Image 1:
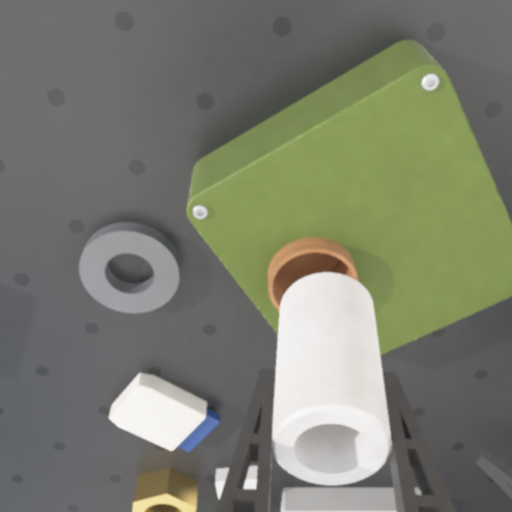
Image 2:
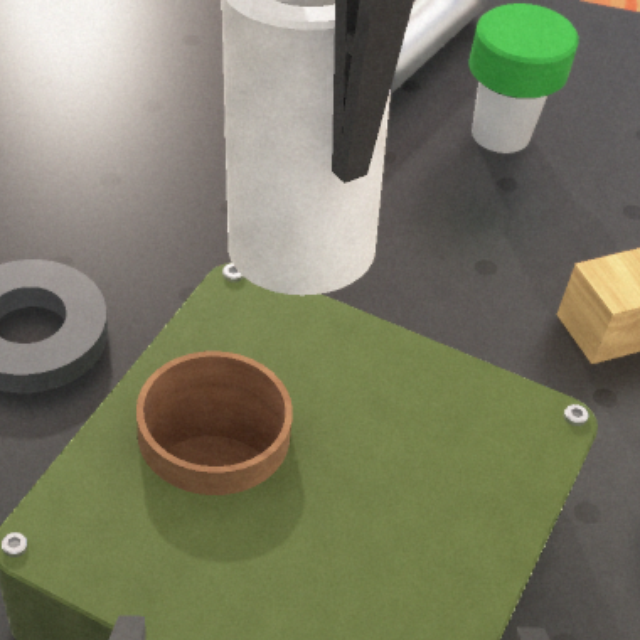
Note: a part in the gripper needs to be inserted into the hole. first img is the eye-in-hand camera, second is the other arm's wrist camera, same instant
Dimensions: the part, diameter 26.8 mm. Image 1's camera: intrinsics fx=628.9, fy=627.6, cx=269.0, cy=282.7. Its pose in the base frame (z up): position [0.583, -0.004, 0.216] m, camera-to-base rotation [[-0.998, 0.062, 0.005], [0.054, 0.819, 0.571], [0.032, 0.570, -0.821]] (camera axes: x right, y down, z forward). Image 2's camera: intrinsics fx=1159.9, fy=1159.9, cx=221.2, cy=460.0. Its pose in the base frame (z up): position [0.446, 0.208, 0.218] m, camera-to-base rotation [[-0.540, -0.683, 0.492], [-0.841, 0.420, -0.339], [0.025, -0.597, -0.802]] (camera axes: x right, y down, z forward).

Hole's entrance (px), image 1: [313, 287]
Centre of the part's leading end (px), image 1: [326, 310]
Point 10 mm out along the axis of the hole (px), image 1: [315, 304]
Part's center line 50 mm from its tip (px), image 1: [331, 447]
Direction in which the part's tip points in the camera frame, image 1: [0.05, -0.58, 0.81]
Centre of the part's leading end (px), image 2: [301, 246]
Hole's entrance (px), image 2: [214, 409]
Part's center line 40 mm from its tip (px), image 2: [308, 43]
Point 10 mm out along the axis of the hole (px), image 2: [215, 377]
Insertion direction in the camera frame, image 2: [-0.03, 0.60, 0.80]
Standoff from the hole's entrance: 36.6 mm
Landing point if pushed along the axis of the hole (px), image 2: [287, 377]
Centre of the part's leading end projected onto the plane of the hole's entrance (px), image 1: [315, 244]
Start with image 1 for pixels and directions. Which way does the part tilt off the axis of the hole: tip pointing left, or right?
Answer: Right
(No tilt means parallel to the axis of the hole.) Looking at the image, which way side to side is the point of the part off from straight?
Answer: Right
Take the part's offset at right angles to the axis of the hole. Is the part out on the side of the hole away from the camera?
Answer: No
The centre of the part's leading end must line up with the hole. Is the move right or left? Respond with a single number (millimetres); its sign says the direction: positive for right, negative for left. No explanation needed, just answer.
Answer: -2.9
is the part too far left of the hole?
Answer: no
